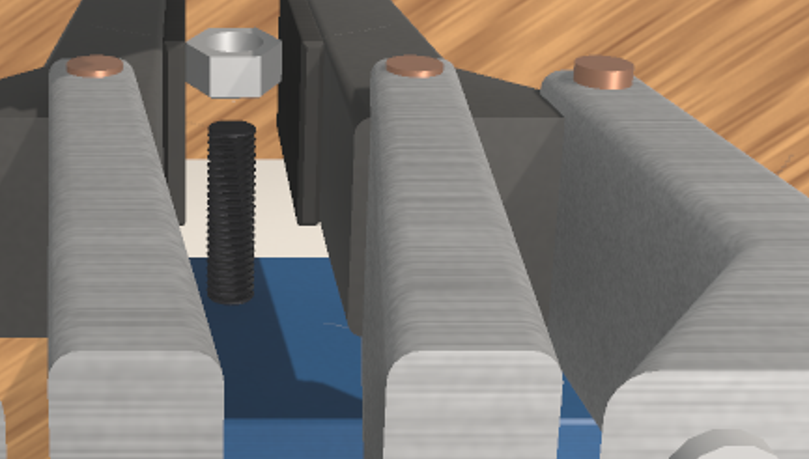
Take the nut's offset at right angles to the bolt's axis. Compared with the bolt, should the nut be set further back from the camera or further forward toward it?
Further back

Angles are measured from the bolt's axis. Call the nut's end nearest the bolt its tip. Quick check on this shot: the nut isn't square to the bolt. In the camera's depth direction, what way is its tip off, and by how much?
Away from the camera, 6°
